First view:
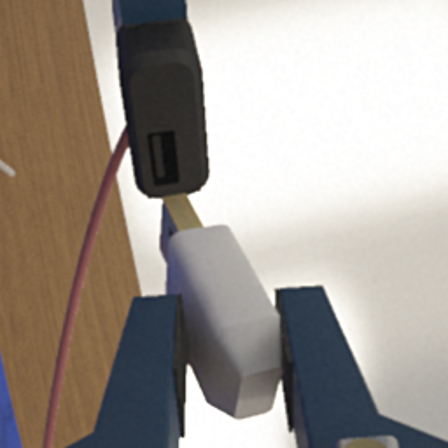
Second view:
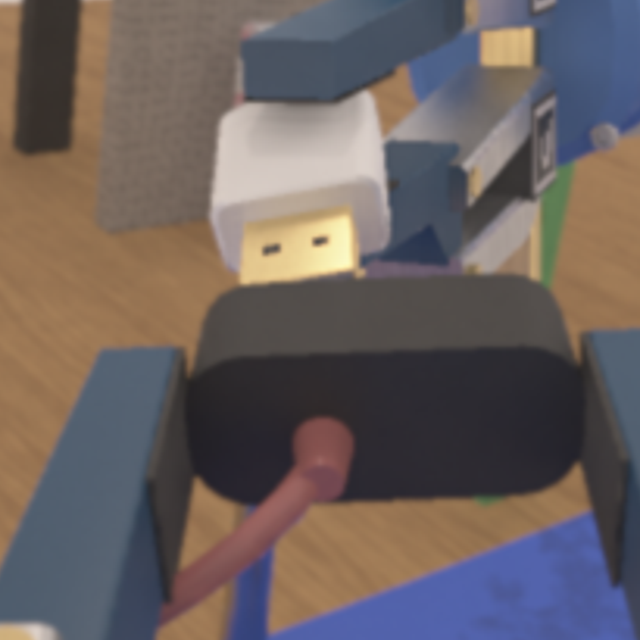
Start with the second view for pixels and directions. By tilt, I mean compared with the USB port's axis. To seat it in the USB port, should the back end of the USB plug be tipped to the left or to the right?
right
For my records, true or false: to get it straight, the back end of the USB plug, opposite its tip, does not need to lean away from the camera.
False
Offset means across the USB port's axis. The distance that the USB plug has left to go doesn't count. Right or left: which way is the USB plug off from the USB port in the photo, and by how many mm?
Left, 3.0 mm
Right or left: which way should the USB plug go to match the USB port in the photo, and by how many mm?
Right, 3.0 mm
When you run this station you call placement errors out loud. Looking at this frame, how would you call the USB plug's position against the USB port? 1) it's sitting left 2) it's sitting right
1
